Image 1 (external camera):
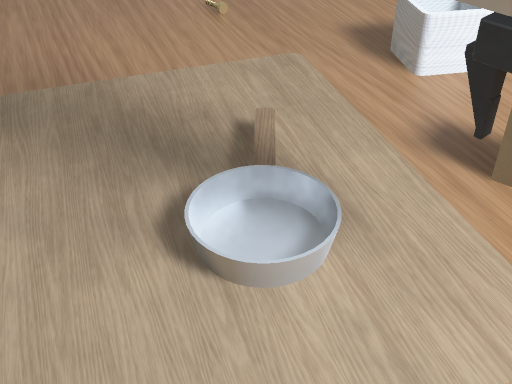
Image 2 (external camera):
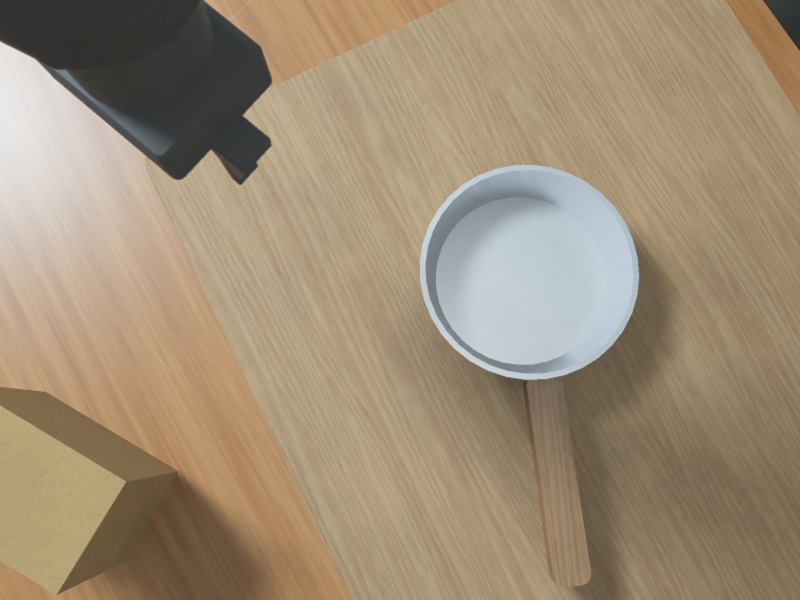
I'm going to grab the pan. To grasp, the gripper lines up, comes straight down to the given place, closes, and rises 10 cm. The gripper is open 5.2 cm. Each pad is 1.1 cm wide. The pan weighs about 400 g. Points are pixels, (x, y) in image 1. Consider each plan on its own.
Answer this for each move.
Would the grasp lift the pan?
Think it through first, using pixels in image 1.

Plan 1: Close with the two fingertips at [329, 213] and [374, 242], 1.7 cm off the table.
Way in: a finger hits the pan at [334, 195].
Answer: No

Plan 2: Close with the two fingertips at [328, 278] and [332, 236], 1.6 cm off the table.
Way in: a finger hits the pan at [337, 215].
Answer: No
